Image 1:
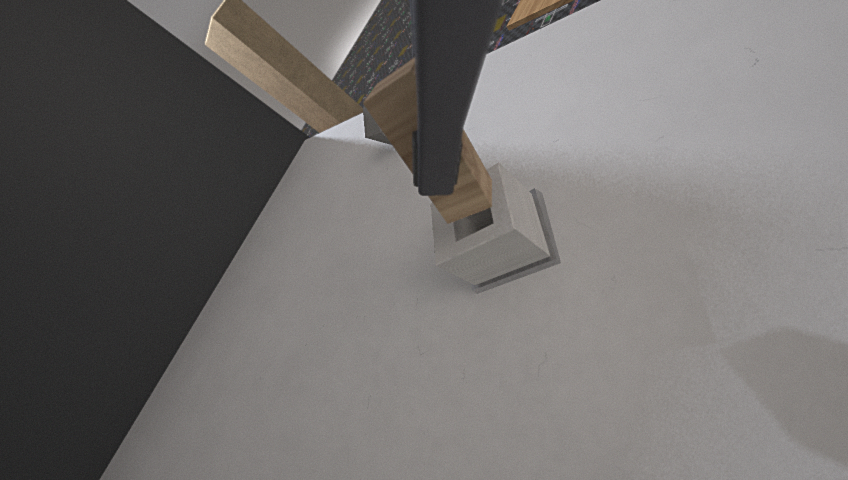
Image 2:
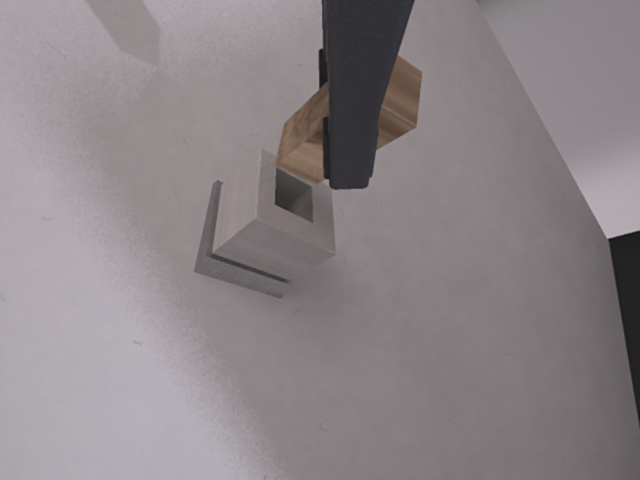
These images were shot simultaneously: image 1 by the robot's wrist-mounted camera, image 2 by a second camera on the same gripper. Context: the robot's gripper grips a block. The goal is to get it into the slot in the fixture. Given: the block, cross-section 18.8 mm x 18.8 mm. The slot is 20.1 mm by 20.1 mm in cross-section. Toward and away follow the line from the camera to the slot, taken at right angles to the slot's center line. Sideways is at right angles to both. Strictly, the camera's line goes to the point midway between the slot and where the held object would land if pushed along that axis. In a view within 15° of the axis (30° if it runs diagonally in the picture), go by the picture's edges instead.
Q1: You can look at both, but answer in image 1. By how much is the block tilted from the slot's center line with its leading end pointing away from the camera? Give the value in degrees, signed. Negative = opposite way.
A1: -12

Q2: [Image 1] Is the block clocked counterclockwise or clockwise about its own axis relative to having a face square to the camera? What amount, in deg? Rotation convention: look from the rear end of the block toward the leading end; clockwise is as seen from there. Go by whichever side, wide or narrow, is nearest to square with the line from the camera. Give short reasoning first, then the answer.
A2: Across its leading end, its midline runs from (449, 210) to (492, 193)
Square to the camera, that would run from (450, 214) to (490, 189)
So it's rolled about 20° clockwise
=> Clockwise, 20°

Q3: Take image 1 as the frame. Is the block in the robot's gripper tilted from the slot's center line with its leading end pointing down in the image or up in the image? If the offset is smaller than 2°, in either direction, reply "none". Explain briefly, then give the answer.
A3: Leading end at (470, 201)
50 mm back along its center line: (400, 90)
If it were straight, that would be at (376, 131)
The difference has a component of 49.7 px up in the image
At about 3.24 px/mm, that's 49.7 / 3.24 = 15.3 mm
Its rear end leans asin(15.3 / 50) = 18° that way, so its leading end points down in the image
=> Down

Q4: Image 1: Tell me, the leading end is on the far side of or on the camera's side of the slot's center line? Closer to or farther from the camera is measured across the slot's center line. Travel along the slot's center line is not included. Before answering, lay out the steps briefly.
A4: Image 1: leading end at (470, 201), slot at (471, 214)
Image 2: leading end at (300, 154), slot at (294, 195)
Let g be the gap along the axis, d the offset away from image 1's camera, and s the offset downward in image 1
s ≈ -4.2 mm
In image 1 it looks 3.2 mm out along the axis: 0.71 g + 0.7 d + 0.01 s = 3.2
In image 2 it looks 11.5 mm out along the axis: 0.8 g - 0.2 d + 0.57 s = 11.5
Solving: g = 14.8 mm, d = -10.4 mm
=> Camera's side

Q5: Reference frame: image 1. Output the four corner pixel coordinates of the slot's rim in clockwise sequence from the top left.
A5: (451, 207), (486, 187), (493, 223), (455, 242)

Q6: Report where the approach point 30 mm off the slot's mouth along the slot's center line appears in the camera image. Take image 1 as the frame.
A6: (427, 183)

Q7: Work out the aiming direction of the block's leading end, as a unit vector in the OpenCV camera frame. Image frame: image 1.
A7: [0.55, 0.68, 0.49]

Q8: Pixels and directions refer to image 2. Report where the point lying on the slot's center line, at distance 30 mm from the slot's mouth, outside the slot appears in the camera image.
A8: (345, 155)

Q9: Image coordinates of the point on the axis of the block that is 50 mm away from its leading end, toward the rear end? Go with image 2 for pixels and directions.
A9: (384, 91)

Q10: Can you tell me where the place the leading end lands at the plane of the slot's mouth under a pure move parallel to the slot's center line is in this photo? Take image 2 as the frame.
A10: (277, 174)

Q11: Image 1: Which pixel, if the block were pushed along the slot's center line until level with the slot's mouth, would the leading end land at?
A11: (490, 217)
